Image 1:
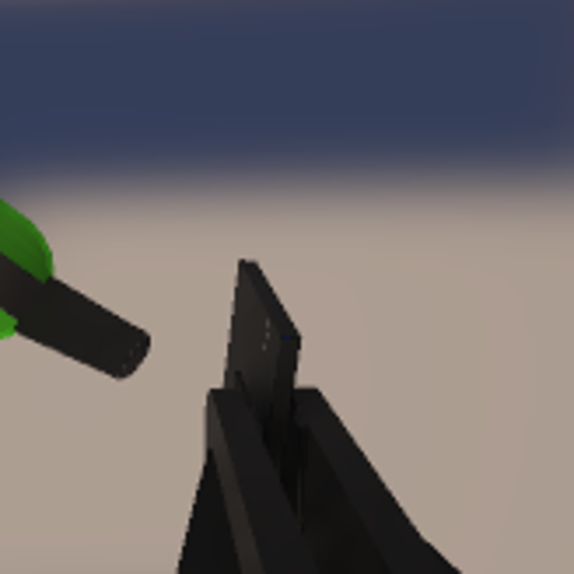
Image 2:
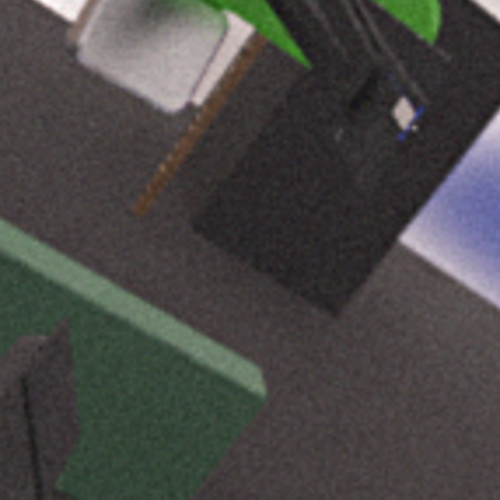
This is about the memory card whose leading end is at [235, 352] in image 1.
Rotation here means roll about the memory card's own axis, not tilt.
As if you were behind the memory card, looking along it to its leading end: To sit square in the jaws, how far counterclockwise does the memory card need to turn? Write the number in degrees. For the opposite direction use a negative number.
6.2
